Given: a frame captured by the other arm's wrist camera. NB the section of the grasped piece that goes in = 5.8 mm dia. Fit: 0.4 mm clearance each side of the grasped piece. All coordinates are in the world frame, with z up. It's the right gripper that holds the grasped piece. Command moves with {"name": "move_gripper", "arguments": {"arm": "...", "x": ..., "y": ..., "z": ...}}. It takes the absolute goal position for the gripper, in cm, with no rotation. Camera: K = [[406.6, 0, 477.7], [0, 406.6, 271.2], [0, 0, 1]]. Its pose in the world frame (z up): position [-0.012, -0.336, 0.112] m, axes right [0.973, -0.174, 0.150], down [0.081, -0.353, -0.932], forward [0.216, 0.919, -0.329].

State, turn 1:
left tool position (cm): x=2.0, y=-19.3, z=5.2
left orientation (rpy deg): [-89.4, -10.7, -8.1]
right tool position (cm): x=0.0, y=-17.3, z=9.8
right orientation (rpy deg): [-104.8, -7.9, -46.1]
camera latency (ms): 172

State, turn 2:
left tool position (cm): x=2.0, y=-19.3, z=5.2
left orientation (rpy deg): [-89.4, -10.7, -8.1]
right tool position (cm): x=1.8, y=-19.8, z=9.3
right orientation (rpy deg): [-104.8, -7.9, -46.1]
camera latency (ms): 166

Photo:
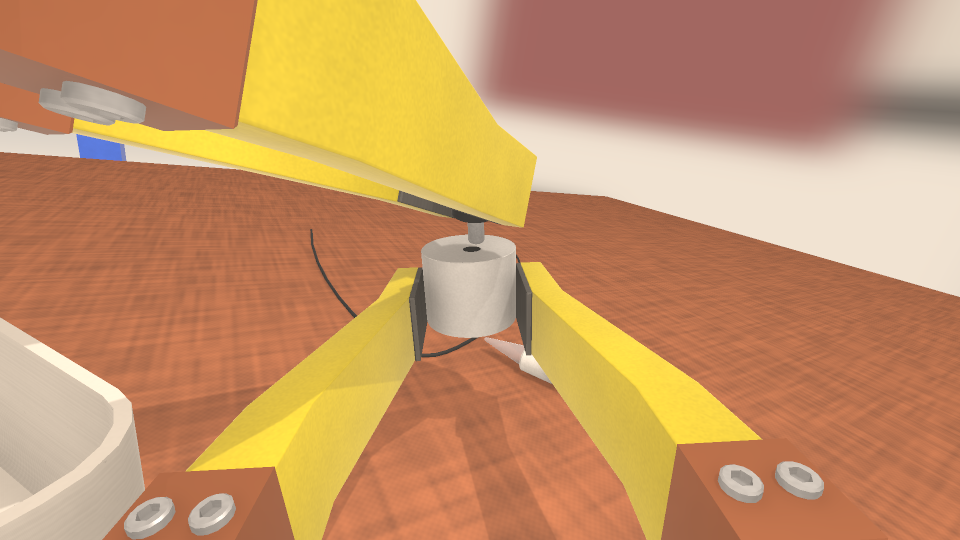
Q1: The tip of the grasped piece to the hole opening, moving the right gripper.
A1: {"name": "move_gripper", "arguments": {"arm": "right", "x": 1.7, "y": -19.8, "z": 8.9}}

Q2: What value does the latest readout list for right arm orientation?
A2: [-104.8, -7.9, -46.1]

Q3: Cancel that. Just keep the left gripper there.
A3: {"name": "move_gripper", "arguments": {"arm": "left", "x": 2.0, "y": -19.3, "z": 5.2}}
